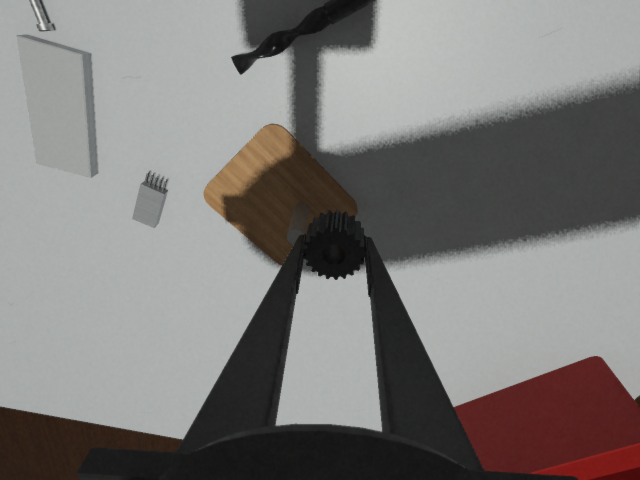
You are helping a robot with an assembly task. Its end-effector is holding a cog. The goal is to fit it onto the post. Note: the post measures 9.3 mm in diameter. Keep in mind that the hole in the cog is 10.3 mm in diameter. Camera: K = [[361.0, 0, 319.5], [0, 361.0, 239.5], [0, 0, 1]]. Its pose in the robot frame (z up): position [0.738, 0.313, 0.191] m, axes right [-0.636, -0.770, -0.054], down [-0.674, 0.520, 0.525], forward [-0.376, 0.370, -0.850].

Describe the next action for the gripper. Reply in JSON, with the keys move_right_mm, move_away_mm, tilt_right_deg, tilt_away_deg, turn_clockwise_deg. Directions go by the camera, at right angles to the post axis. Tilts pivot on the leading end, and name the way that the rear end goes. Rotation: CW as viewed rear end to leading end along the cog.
{"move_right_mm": -19.4, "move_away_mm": 9.4, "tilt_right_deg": 2, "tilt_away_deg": 0, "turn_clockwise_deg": 0}

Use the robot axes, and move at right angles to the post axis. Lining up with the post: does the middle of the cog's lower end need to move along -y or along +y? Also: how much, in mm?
+y, 20 mm

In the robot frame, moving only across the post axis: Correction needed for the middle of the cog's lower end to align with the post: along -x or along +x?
+x

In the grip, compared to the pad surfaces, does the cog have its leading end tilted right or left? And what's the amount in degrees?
right, 2.0°

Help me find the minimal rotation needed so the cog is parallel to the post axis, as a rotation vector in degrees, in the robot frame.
[2, -1, 0]

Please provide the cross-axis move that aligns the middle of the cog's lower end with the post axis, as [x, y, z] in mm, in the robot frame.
[7.5, 20.2, 0.0]
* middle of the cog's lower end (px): (335,235)
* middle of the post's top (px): (295,237)
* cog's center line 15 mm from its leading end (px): (334,252)
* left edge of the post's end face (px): (286,236)
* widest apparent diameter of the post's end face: 18 px
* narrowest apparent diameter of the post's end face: 15 px
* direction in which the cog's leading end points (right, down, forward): [0.09, -0.52, 0.85]
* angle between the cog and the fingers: 2.0°

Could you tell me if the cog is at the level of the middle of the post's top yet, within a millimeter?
no
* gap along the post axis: 9 mm
